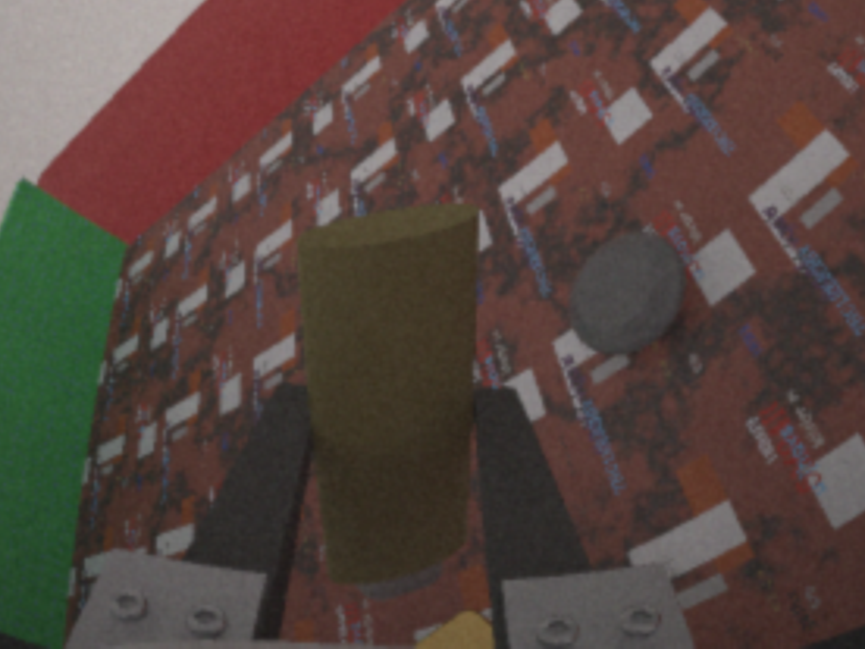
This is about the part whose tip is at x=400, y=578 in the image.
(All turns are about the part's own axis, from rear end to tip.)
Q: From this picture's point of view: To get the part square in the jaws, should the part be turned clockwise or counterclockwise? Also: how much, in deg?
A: Clockwise, 26 degrees
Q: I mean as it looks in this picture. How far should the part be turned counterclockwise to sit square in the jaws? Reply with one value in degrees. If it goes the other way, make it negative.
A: -26
